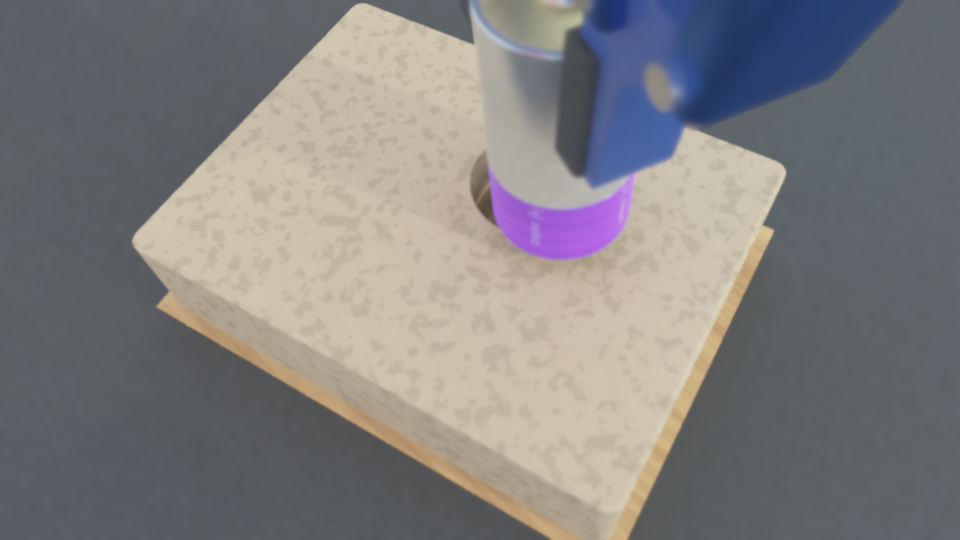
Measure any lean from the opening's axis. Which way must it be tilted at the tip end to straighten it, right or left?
left
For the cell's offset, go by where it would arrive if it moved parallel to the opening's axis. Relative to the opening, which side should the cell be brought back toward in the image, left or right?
Left
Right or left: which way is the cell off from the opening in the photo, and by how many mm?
Right, 5.0 mm
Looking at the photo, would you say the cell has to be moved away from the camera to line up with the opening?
Yes
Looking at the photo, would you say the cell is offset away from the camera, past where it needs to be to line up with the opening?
No
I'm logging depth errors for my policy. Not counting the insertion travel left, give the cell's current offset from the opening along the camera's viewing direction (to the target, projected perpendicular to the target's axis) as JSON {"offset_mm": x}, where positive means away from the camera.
{"offset_mm": -7.9}
